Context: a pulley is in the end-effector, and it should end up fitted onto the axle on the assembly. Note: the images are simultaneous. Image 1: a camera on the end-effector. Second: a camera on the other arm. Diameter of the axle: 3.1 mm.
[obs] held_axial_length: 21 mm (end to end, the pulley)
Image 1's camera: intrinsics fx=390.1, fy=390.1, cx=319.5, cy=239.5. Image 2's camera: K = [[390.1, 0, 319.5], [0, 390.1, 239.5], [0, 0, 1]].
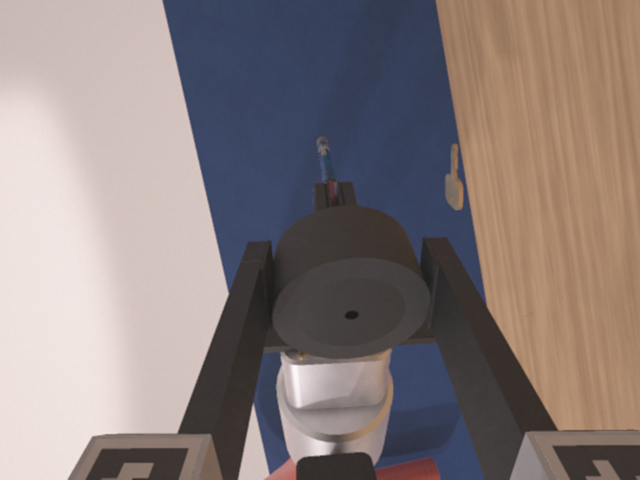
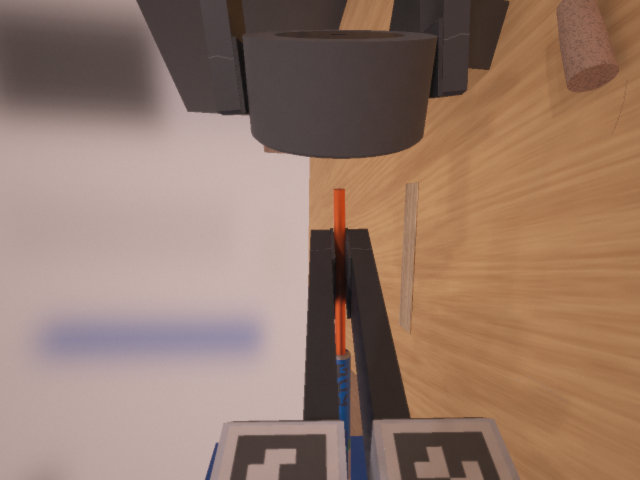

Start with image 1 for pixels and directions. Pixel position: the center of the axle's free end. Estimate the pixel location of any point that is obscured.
[339, 234]
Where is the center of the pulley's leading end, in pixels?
[342, 259]
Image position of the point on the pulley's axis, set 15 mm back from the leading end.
[348, 296]
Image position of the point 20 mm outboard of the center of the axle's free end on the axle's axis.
[345, 265]
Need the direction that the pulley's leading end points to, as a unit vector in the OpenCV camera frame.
[-0.08, -0.66, 0.75]
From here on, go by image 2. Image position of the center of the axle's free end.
[339, 189]
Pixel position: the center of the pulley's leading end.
[336, 131]
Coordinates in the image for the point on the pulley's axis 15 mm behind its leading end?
[338, 66]
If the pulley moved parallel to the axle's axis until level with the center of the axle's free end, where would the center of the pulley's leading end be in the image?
[337, 190]
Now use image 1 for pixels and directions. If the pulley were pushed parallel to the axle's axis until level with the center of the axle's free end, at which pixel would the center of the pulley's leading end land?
[338, 237]
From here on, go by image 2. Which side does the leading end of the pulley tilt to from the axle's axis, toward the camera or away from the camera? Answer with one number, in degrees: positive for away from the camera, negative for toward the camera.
13
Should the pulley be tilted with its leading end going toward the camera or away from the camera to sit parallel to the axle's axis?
Toward
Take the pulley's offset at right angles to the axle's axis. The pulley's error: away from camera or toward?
Toward the camera.
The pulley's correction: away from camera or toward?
Away from the camera.
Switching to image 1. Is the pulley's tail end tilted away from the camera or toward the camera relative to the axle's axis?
Away
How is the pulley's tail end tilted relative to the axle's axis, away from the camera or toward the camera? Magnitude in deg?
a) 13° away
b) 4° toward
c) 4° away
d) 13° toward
a
